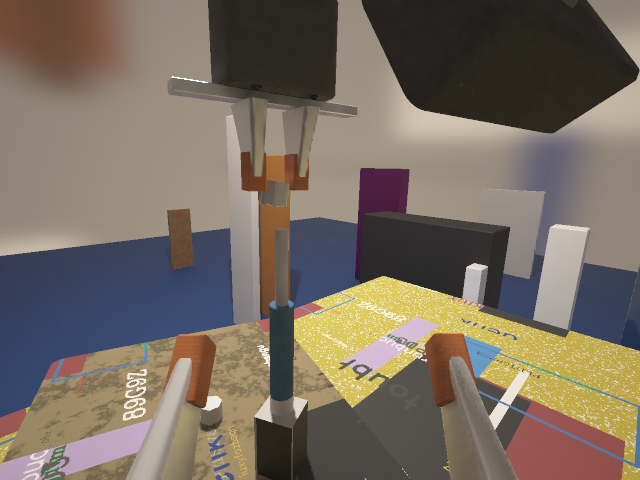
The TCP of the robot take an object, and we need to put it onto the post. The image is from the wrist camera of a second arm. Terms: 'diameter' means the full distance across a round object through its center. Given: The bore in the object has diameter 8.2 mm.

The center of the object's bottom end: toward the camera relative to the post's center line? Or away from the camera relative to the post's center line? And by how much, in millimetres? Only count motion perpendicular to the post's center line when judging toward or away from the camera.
Hard to tell from this view: probably between 0 mm and 14 mm away. I'd look again from closer, or from another side.

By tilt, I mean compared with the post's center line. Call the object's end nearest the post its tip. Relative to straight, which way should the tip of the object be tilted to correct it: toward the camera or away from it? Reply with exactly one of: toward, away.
away

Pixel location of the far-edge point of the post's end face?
(281, 228)

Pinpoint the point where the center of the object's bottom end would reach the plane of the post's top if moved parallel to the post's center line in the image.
(273, 226)

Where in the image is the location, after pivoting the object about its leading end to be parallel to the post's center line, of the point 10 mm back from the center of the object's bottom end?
(272, 188)

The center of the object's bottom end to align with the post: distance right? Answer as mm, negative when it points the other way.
5

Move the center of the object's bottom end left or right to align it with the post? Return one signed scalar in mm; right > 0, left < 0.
5

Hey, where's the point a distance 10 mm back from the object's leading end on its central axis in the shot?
(275, 188)

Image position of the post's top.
(281, 229)

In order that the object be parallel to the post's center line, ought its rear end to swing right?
no

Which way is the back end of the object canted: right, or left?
It's canted right.

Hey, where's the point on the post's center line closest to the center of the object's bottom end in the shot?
(281, 206)

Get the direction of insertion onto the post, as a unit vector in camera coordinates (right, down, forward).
[-0.02, 0.98, 0.22]

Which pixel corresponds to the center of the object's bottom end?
(272, 205)
